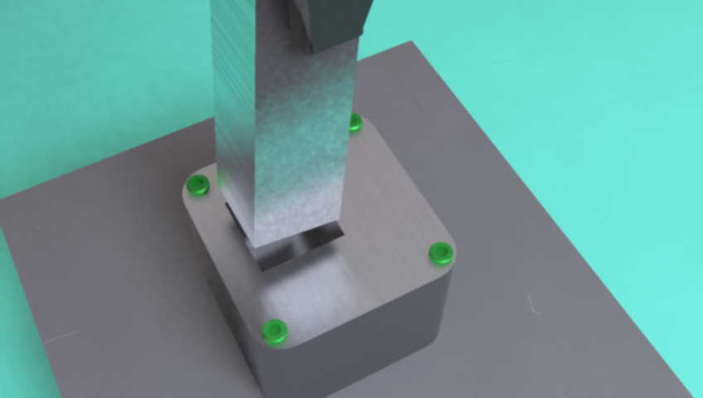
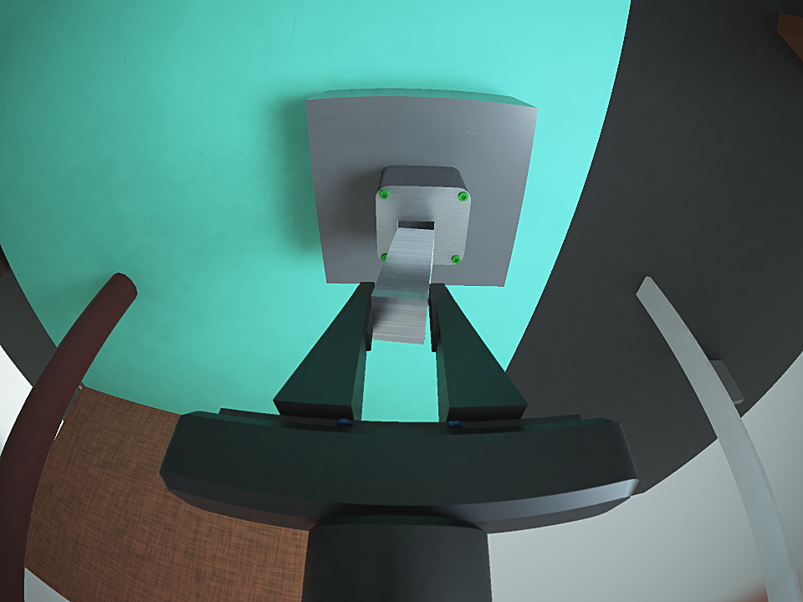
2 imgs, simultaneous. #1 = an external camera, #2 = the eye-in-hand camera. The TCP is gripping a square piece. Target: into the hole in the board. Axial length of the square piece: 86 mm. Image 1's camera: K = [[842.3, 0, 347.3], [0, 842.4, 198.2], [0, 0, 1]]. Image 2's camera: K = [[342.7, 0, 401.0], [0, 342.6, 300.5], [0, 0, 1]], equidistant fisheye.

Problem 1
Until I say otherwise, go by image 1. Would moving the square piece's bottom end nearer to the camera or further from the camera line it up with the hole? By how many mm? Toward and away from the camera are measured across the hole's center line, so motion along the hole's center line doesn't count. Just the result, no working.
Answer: 0 mm
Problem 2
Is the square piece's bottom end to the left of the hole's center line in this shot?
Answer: Yes
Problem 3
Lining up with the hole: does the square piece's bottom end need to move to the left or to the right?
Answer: Right
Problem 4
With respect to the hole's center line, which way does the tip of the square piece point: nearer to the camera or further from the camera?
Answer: Nearer
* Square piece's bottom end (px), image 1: (277, 201)
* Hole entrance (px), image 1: (284, 218)
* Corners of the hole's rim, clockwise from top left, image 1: (224, 203), (304, 169), (345, 235), (261, 272)
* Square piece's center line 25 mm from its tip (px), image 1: (280, 130)
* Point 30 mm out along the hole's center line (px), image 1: (277, 151)
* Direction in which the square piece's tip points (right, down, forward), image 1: [-0.08, 0.69, 0.72]
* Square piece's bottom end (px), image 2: (415, 245)
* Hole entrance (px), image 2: (415, 237)
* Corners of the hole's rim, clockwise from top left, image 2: (397, 220), (434, 221), (432, 252), (397, 252)
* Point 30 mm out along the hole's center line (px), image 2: (416, 261)
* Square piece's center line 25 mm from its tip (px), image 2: (411, 261)
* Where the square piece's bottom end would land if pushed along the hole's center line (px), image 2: (415, 238)
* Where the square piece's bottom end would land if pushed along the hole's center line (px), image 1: (279, 220)
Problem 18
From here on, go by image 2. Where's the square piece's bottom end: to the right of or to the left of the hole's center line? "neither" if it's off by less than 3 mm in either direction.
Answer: neither
